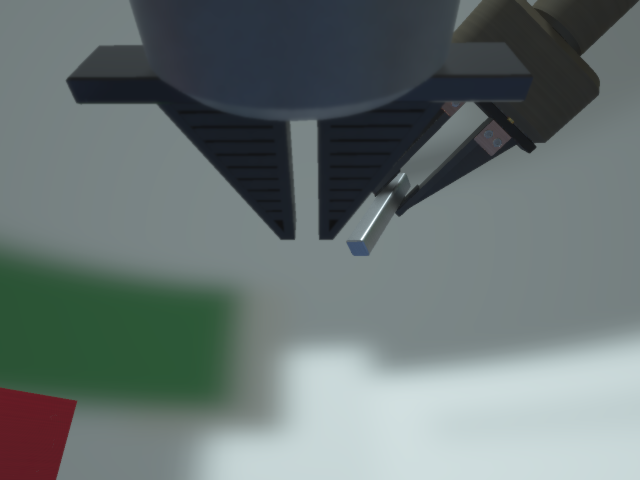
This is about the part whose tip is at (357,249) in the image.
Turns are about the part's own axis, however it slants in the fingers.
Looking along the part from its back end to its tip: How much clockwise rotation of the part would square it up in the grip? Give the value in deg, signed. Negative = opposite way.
30
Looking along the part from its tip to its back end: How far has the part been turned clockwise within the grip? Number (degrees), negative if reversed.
30
